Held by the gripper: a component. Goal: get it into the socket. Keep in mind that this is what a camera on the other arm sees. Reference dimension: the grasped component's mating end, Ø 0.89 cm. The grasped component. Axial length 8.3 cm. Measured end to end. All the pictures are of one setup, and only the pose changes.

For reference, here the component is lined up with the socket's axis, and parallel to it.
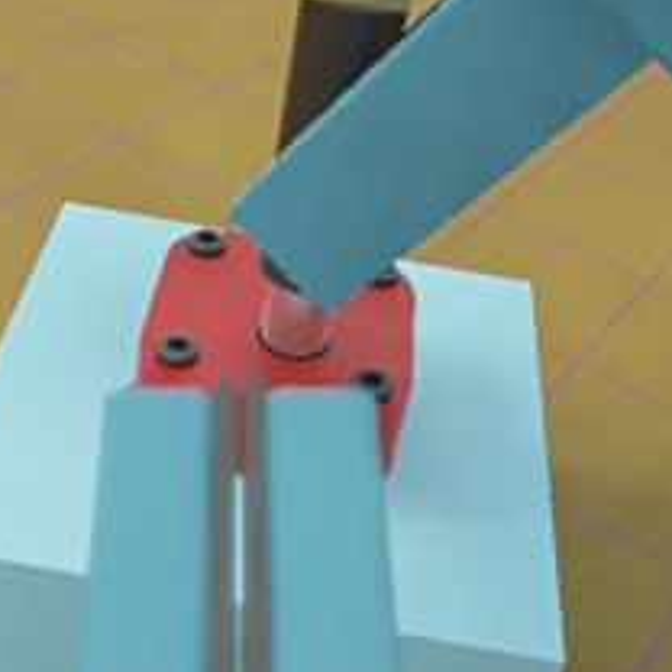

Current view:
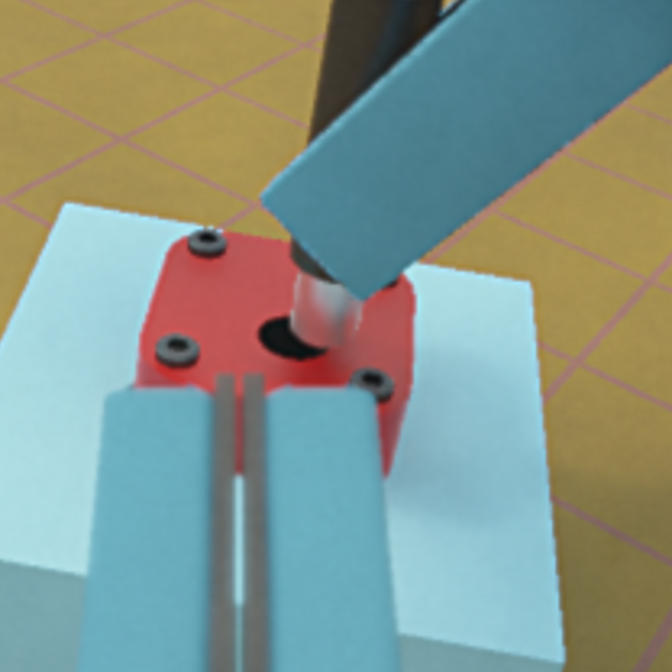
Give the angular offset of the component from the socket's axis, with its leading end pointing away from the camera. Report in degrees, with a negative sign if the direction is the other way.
0

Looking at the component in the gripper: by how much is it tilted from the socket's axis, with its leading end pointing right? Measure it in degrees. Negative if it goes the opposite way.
0
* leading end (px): (323, 327)
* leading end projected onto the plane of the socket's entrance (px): (319, 345)
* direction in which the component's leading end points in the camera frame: [-0.12, 0.82, 0.57]

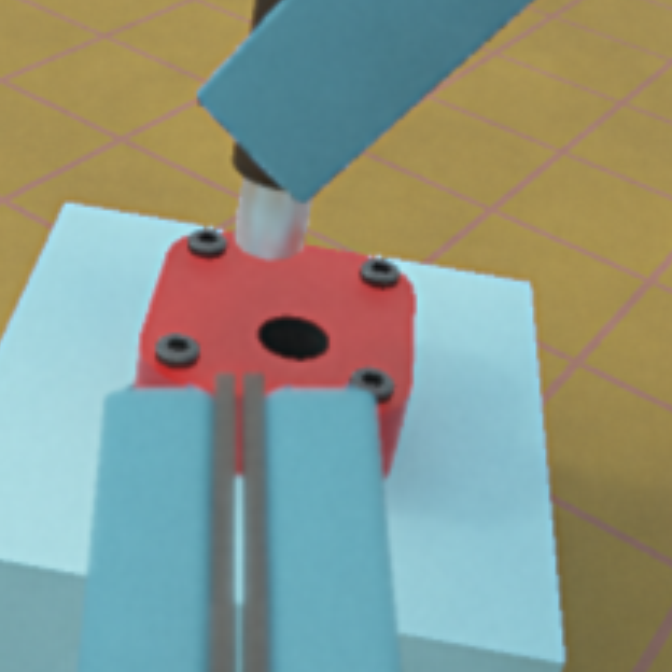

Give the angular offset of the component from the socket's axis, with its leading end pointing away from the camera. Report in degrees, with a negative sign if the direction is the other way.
0

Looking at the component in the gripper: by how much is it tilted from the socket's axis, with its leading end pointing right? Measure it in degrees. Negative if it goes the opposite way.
0
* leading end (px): (268, 241)
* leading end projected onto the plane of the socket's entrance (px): (254, 330)
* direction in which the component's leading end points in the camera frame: [-0.13, 0.81, 0.57]

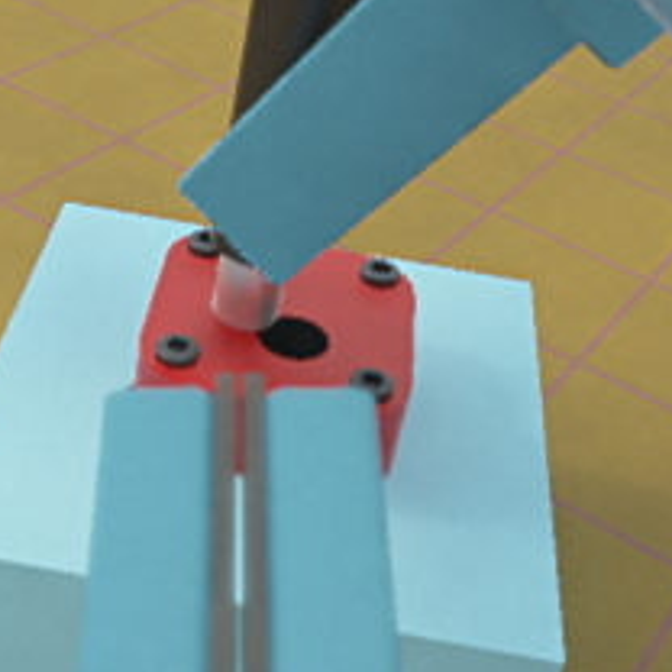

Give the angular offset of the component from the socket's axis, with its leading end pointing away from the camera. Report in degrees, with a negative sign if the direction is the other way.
0

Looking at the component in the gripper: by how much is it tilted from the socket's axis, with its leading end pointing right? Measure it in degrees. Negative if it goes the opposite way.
-2
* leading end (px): (244, 310)
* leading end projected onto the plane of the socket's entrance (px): (243, 320)
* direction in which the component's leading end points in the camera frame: [-0.15, 0.81, 0.57]

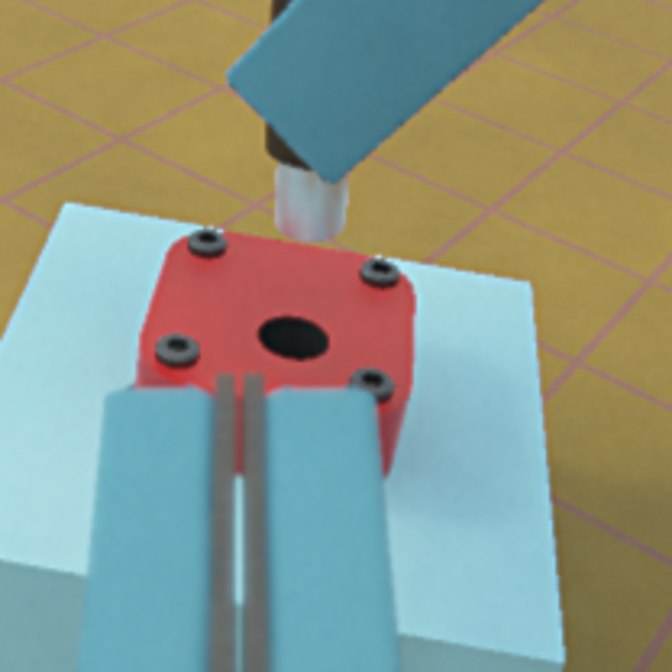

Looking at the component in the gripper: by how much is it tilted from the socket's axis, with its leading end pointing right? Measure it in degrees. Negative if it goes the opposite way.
5
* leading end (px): (309, 224)
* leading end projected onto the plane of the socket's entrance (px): (290, 328)
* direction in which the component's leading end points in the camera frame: [-0.03, 0.82, 0.57]

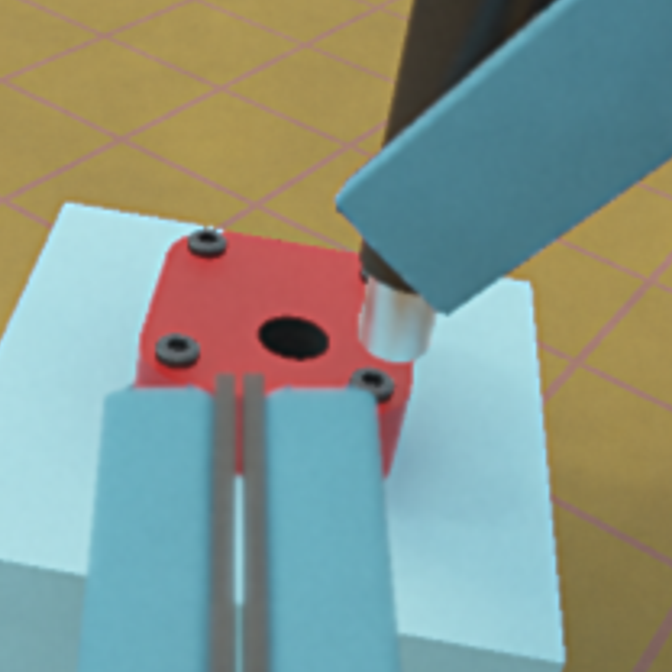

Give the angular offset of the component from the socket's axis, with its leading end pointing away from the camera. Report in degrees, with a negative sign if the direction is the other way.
1

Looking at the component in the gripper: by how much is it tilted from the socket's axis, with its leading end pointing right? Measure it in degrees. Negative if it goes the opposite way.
0
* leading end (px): (393, 339)
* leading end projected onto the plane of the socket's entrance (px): (376, 408)
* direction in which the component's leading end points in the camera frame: [-0.12, 0.81, 0.58]

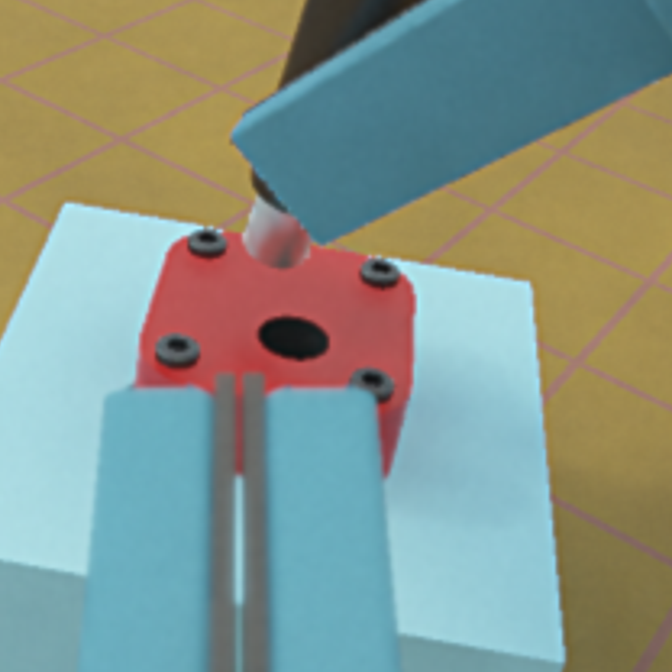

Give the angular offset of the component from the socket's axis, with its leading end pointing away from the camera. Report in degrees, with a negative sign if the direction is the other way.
10

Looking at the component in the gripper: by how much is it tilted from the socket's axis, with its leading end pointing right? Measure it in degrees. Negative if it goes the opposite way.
-8
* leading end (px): (275, 245)
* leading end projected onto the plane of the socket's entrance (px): (265, 306)
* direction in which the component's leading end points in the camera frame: [-0.23, 0.68, 0.70]

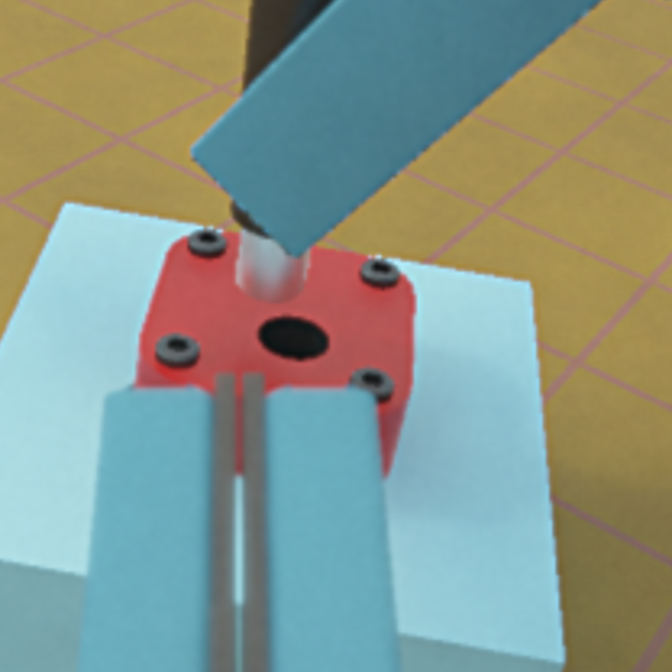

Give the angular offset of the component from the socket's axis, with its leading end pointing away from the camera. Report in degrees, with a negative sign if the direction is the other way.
3

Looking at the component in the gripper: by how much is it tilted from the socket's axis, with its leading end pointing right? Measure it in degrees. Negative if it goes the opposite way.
2
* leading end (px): (270, 282)
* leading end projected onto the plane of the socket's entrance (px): (262, 334)
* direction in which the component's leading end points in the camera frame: [-0.08, 0.79, 0.61]
